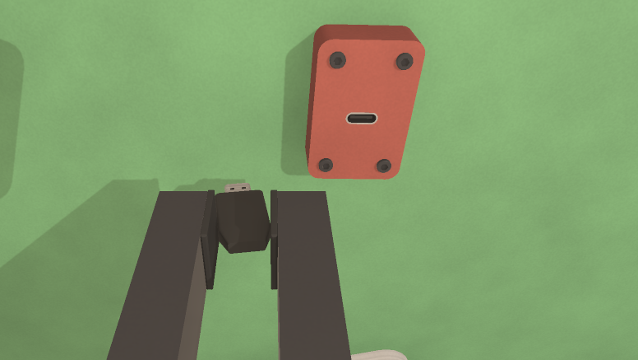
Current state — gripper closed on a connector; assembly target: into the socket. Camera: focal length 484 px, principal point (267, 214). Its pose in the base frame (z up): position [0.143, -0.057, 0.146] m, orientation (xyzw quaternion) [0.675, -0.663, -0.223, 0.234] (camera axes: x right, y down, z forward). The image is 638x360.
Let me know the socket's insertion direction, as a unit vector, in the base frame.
[0.00, 0.00, -1.00]

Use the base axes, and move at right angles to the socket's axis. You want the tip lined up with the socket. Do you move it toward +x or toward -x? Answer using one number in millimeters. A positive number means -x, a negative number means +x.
-23.1

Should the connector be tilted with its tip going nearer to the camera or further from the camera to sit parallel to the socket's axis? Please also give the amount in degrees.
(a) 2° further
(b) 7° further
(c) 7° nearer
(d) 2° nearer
d

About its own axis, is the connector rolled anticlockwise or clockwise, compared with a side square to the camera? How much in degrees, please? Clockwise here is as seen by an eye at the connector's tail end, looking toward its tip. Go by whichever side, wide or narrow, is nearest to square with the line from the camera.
5° clockwise

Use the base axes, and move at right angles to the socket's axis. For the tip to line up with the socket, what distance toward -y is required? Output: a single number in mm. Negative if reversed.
+37.5

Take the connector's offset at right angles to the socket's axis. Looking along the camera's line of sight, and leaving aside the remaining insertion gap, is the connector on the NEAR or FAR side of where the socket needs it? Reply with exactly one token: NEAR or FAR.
FAR

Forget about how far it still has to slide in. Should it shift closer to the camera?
Yes

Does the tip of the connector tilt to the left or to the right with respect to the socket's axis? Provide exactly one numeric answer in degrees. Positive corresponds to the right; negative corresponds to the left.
-8

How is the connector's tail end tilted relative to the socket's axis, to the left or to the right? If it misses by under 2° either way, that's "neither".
Right

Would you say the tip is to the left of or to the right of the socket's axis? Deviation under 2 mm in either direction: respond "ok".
Left

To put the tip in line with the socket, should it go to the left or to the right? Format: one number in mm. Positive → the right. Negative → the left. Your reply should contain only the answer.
+40.7
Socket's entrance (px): (361, 118)
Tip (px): (237, 186)
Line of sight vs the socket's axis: 29°
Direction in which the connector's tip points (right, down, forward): [-0.13, -0.56, 0.82]
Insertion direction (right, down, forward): [-0.01, -0.61, 0.79]
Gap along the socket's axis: 3.1 mm
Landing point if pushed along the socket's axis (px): (237, 180)
